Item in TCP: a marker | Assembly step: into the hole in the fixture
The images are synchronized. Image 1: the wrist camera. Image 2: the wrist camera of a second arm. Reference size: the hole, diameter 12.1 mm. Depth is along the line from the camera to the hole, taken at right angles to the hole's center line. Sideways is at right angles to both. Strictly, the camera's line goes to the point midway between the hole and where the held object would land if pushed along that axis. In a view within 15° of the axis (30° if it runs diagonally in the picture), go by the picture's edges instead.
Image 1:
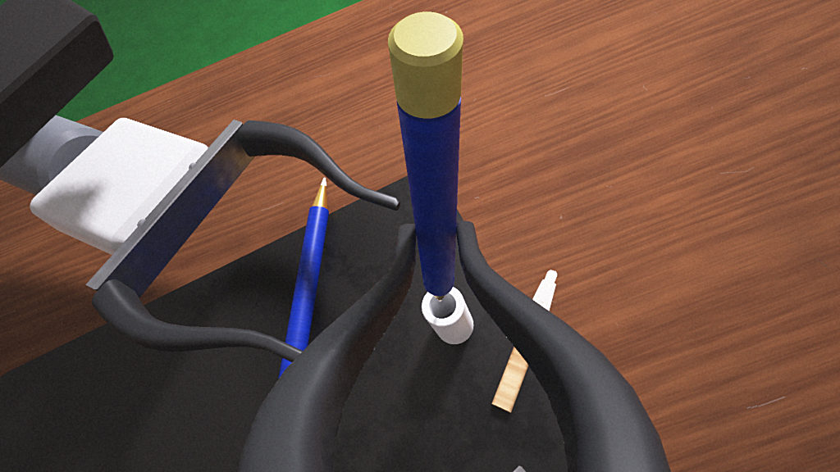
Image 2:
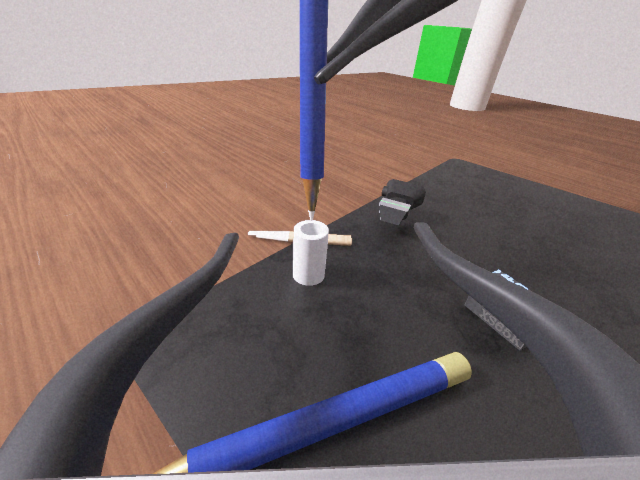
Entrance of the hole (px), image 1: (442, 305)
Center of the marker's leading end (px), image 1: (439, 300)
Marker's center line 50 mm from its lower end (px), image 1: (437, 252)
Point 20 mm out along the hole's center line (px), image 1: (432, 289)
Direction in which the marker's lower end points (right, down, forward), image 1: [0.04, 0.43, 0.90]
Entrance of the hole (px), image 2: (311, 229)
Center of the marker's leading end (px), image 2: (311, 220)
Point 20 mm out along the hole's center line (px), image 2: (313, 194)
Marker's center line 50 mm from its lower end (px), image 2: (312, 116)
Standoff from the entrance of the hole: 5 mm
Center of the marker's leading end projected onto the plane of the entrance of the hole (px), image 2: (311, 229)
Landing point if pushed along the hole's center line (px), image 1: (442, 304)
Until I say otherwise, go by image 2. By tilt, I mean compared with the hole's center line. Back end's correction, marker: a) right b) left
a
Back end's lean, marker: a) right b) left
b
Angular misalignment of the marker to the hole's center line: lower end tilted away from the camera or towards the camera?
Towards
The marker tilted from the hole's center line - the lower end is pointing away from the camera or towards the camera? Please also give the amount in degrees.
Towards, 10°
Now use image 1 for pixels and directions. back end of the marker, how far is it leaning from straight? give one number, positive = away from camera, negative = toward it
-6°
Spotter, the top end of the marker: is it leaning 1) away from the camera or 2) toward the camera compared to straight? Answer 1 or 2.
2
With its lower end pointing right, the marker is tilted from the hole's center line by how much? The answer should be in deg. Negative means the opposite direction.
-8
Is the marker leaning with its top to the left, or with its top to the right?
Top to the right
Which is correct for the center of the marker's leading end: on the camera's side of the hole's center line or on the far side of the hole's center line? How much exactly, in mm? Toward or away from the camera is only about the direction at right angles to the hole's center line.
0 mm
